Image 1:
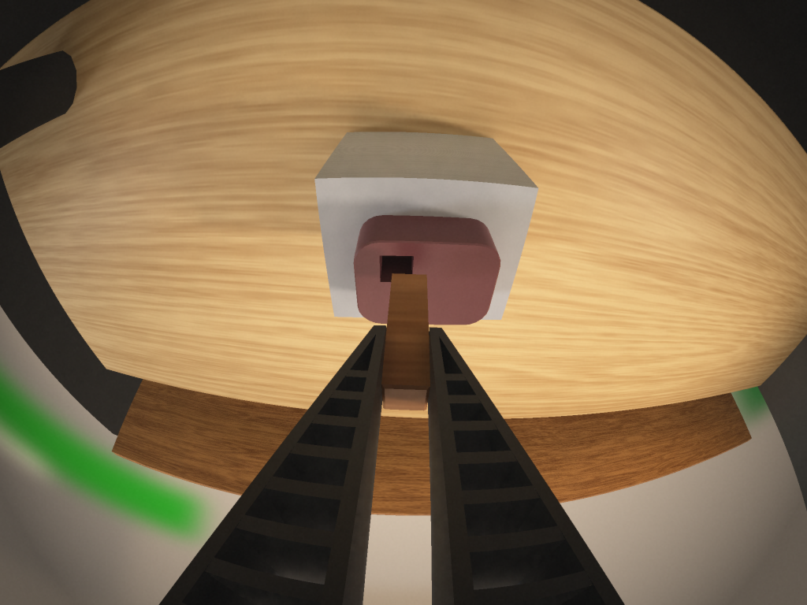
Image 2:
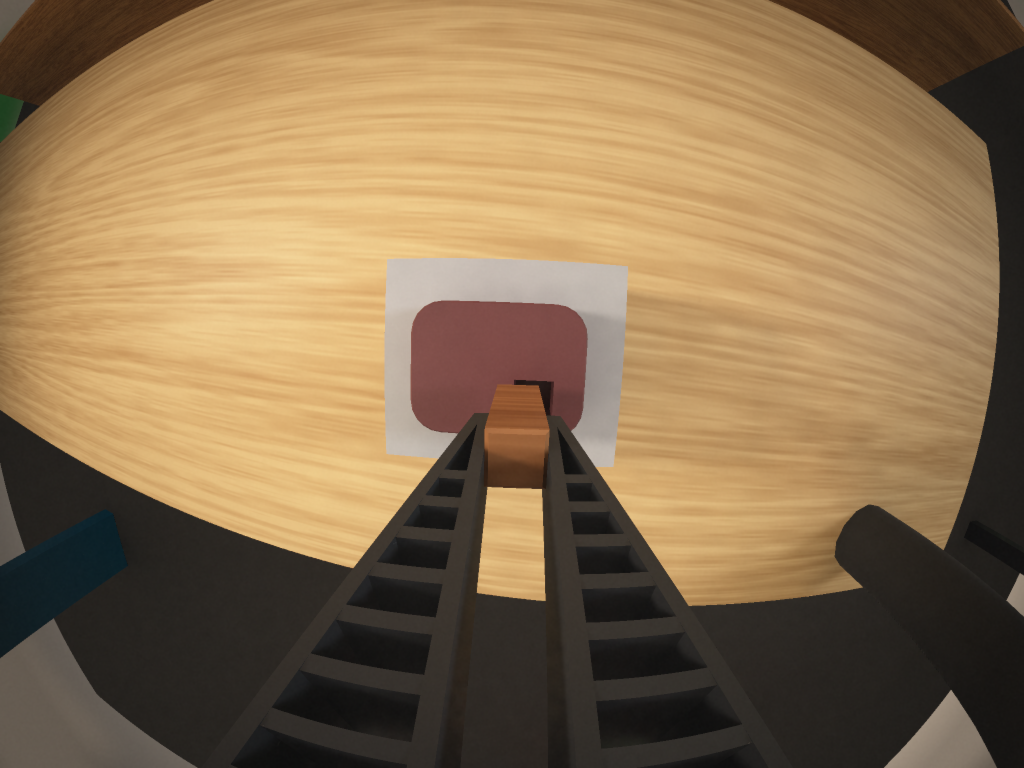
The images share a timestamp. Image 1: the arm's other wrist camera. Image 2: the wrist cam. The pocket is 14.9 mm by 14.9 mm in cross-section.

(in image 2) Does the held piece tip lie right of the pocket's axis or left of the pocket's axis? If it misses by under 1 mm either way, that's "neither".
Left
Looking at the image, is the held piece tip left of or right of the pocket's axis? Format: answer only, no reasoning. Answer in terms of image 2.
Left
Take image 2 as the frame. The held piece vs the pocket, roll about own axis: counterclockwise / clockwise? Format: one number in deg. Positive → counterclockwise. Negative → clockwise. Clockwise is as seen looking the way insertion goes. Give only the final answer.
0
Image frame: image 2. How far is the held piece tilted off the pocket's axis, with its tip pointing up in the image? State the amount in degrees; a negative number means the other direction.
+1
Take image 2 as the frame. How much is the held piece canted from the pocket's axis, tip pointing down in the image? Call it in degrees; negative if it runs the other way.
-1
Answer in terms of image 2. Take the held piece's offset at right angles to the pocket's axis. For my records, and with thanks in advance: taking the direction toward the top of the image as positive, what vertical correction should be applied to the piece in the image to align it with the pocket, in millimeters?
-1 mm
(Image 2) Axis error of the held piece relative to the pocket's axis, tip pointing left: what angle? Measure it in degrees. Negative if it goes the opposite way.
+2
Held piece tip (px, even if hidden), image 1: (409, 286)
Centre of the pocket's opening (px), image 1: (396, 269)
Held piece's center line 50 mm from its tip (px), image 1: (405, 385)
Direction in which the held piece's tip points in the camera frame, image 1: [0.03, -0.66, 0.75]
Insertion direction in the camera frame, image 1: [0.00, -0.68, 0.73]
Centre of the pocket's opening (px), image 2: (533, 400)
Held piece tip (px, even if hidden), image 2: (517, 404)
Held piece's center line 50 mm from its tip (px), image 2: (516, 452)
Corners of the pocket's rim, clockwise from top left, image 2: (514, 379), (554, 381), (551, 420), (512, 418)
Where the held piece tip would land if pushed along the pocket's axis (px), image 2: (518, 398)
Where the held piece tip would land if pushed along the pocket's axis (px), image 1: (408, 270)
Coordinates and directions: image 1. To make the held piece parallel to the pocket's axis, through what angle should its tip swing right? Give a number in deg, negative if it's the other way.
-2
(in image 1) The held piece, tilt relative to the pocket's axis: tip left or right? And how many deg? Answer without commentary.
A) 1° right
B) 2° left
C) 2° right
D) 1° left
C
